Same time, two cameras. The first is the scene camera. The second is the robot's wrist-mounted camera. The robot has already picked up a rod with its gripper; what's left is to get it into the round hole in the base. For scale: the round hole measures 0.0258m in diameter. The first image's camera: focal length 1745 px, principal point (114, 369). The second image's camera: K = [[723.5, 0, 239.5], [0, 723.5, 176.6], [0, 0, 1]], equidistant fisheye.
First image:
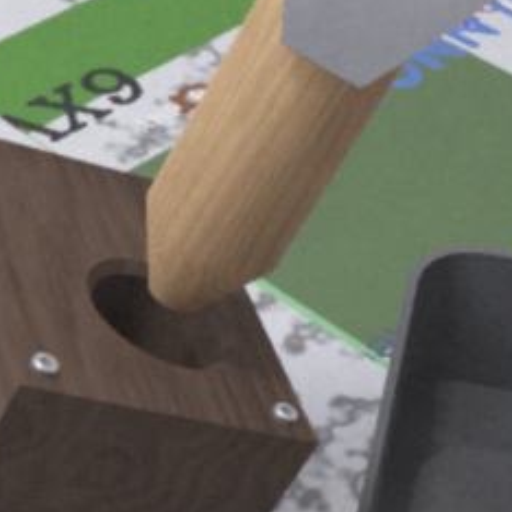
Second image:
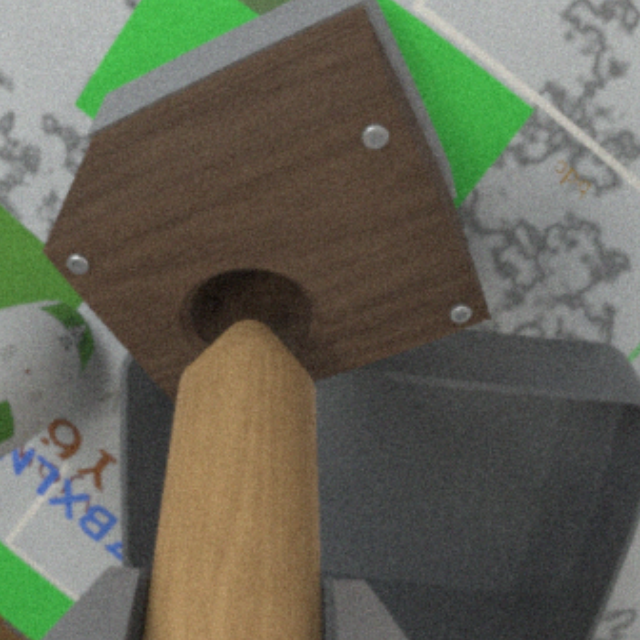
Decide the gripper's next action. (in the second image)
It's lined up and straight, so push it straight in.
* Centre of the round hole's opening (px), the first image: (162, 312)
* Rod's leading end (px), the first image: (172, 295)
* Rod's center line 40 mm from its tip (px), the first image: (283, 110)
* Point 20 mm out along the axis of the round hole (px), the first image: (215, 225)
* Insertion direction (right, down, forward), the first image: [-0.43, 0.73, 0.53]
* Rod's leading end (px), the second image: (249, 336)
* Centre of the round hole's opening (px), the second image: (250, 323)
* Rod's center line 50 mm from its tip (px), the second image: (237, 558)
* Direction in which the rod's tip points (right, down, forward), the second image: [0.05, -0.53, 0.84]
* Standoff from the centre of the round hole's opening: 4.1 mm
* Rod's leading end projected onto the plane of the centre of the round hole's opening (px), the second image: (250, 323)
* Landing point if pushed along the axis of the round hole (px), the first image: (162, 312)
